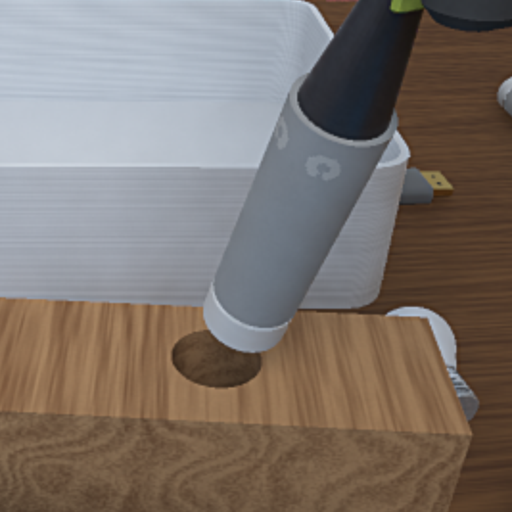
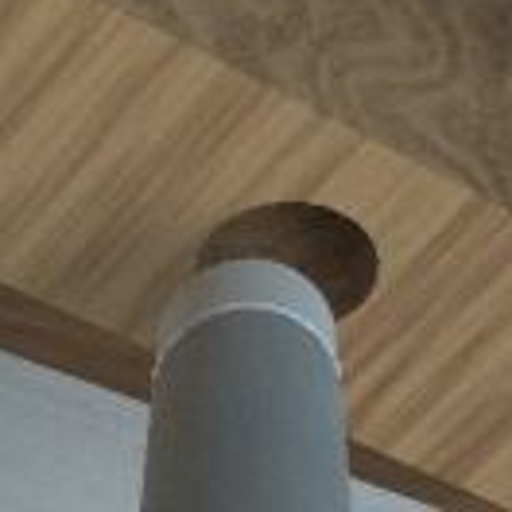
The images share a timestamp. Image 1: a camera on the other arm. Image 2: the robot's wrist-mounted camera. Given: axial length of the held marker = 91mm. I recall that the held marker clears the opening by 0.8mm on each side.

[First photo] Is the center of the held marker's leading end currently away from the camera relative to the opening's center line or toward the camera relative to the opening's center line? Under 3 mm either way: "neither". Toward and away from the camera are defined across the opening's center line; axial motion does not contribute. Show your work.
The first photo: leading end at [243, 319], opening at [216, 357]
The second photo: leading end at [246, 337], opening at [287, 268]
Let g be the gap along the axis, d the offset away from the first photo's camera, and s the offset to the right in the first photo
s ≈ 4.4 mm
In the first photo it looks 7.9 mm out along the axis: 0.77 g + 0.64 d - 0.01 s = 7.9
In the second photo it looks -3.8 mm across the axis (right is positive): -0.66 d - 0.75 s = -3.8
Solving: g = 9.7 mm, d = 0.8 mm
Answer: neither

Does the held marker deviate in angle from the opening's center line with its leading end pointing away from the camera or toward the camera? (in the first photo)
Away

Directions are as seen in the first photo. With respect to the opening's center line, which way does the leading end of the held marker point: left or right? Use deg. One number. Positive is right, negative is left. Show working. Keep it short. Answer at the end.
Leading end at [243, 319]
50 mm back along its center line: [333, 129]
If it were straight, that would be at [271, 74]
The difference has a component of 64.4 px right
At about 6.48 px/mm, that's 64.4 / 6.48 = 9.9 mm
Its back end leans asin(9.9 / 50) = 11° that way, so its leading end points left
Answer: -11

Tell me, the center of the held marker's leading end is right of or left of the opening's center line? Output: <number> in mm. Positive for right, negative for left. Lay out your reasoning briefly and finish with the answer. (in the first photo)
Leading end at [243, 319], opening at [216, 357]
Gap along the axis ≈ 9.6 mm
Pushed straight in, it lands at [238, 357]
Its miss has a component of 22.0 px right
Scale that way ≈ 5.02 px/mm
Offset = 22.0 / 5.02 = 4.4 mm
Answer: 4.4
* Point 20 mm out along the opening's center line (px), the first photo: [224, 275]
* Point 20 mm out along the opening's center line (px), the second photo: [288, 455]
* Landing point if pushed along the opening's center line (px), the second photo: [248, 253]
